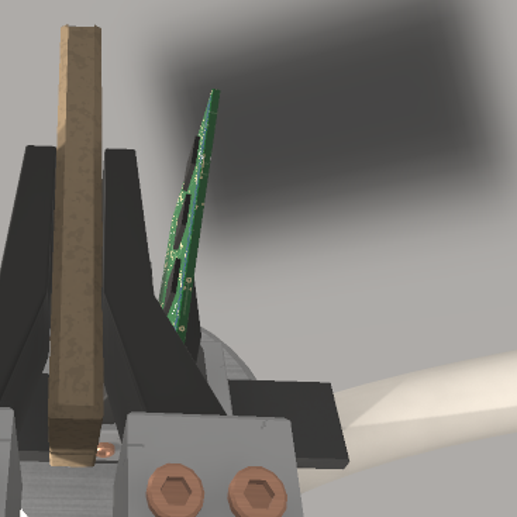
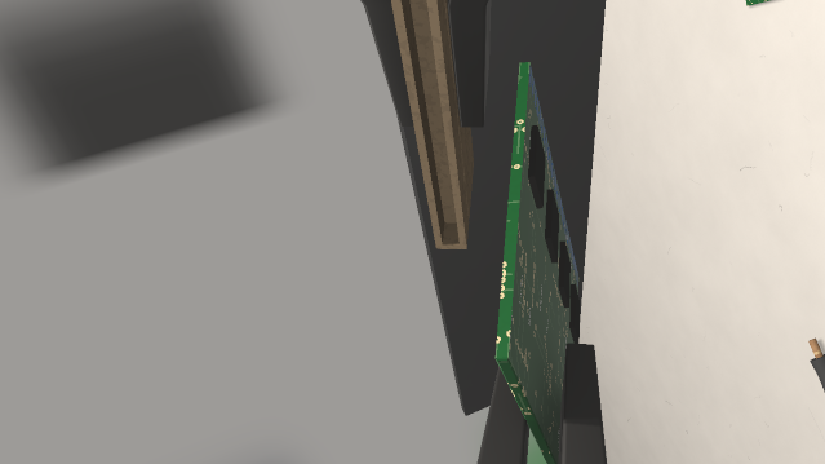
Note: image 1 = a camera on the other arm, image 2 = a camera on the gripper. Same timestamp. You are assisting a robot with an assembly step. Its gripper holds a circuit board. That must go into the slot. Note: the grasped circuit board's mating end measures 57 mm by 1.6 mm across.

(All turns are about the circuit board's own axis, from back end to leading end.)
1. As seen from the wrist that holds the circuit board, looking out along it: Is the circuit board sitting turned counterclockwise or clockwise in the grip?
Counterclockwise

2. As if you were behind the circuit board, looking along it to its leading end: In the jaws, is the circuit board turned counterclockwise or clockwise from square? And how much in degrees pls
Counterclockwise, 11°
